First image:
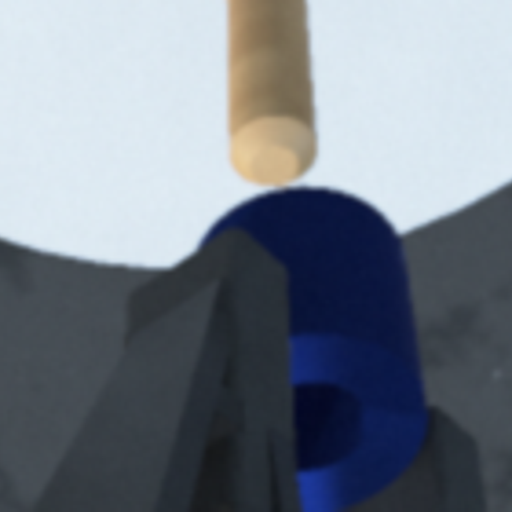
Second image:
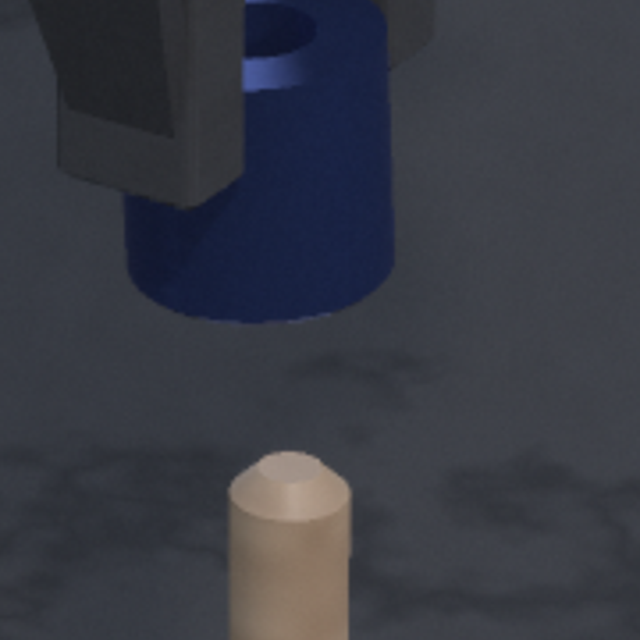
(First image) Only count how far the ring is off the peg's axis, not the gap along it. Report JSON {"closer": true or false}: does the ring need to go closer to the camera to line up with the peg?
{"closer": false}

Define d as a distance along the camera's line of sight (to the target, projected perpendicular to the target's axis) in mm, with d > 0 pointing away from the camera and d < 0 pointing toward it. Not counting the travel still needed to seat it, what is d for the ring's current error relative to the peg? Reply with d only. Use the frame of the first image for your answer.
-1.2

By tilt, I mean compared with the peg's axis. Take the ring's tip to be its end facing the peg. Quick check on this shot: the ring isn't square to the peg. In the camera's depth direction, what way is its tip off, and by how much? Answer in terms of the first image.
Away from the camera, 2°

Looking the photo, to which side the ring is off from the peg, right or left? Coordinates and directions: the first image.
Right

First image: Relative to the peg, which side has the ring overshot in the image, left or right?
Right

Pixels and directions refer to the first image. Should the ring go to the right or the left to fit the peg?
It should go to the left.
